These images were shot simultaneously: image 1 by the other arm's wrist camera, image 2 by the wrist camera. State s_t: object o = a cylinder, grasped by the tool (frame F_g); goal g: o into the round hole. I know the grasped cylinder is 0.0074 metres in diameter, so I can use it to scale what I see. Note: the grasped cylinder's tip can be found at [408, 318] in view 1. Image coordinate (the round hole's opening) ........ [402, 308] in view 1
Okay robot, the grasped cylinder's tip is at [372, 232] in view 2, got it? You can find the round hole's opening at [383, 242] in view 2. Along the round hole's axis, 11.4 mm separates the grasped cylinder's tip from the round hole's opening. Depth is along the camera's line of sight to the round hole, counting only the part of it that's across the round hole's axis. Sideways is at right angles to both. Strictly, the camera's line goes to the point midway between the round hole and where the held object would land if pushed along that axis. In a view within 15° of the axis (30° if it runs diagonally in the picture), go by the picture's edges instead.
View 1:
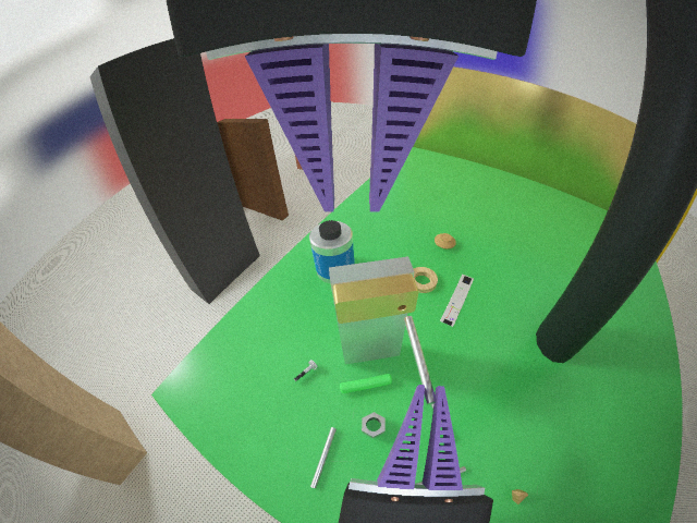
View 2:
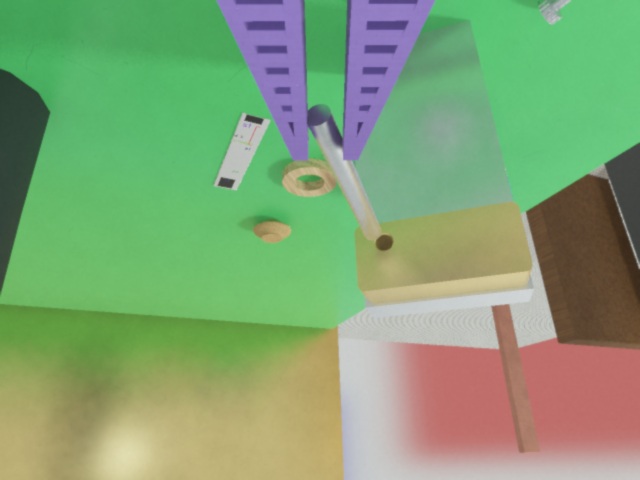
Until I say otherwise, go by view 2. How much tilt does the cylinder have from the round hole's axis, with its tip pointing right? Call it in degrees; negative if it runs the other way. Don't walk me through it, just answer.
-1

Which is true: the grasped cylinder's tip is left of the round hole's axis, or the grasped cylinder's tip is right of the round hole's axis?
left

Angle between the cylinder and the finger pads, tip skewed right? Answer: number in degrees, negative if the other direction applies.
+17

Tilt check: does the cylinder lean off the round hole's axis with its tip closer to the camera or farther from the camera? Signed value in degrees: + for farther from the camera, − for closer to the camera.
0

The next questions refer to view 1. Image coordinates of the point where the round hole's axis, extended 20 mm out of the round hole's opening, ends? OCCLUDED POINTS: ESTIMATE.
[407, 327]

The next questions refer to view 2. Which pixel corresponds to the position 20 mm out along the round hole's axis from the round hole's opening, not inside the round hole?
[374, 222]

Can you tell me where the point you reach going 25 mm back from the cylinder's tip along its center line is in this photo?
[359, 203]

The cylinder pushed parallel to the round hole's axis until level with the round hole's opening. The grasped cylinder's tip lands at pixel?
[378, 242]

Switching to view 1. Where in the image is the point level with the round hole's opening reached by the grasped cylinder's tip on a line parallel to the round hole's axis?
[404, 307]

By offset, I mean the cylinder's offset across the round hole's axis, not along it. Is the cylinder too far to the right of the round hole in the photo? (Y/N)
Y

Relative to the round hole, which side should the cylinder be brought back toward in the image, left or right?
Left
